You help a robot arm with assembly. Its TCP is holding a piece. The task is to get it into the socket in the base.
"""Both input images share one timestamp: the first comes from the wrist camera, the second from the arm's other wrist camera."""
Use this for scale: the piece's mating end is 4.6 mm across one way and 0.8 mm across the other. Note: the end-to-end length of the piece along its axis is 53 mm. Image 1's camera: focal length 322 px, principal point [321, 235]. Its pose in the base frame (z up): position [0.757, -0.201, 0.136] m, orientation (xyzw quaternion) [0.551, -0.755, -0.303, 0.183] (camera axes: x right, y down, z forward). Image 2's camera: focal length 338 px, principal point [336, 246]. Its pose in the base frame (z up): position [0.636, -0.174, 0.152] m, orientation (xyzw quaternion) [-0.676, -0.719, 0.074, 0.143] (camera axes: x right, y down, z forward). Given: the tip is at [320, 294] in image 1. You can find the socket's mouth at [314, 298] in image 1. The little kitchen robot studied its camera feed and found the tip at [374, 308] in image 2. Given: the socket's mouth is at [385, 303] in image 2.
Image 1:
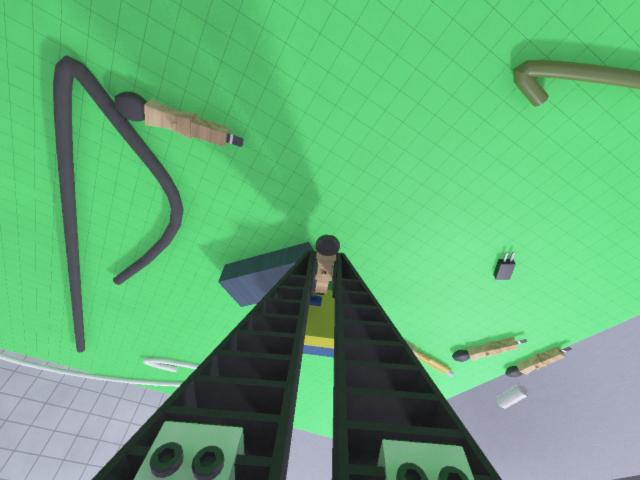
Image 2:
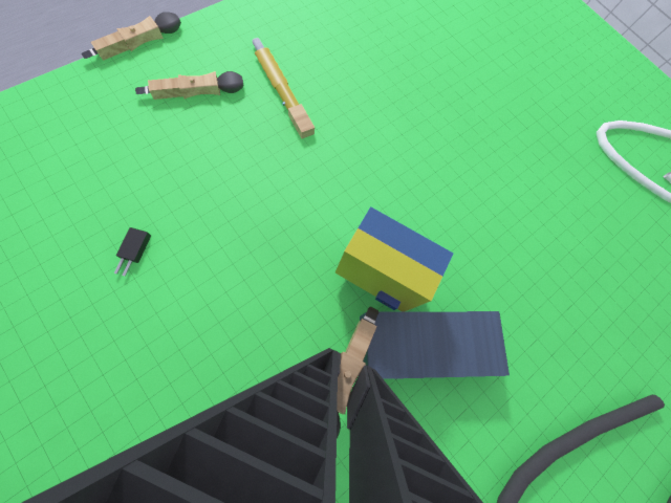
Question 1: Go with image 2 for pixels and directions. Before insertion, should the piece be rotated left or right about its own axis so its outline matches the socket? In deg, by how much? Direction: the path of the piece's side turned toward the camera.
Hard to tell from this view: somewhere between 12.0° left and 25.0° right. I'd look again from closer, or from another side.
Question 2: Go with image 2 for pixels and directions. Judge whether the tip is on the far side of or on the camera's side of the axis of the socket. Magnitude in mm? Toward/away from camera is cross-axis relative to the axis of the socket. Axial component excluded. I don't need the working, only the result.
0 mm
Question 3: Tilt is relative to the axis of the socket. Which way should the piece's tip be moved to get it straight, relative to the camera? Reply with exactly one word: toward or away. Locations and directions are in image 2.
toward
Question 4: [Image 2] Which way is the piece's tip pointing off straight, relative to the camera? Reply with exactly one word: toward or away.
away
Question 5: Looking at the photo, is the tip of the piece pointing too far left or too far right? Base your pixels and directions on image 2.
It's pointing too far left.
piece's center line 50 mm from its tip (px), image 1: [328, 241]
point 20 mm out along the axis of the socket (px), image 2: [362, 348]
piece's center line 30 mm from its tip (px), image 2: [343, 380]
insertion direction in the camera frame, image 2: [0.49, -0.81, 0.31]
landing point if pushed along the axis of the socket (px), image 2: [378, 300]
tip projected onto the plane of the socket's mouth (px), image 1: [319, 298]
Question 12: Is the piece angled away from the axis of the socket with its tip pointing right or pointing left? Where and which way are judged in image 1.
right
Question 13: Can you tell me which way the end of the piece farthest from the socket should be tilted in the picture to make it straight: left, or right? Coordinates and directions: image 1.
Right
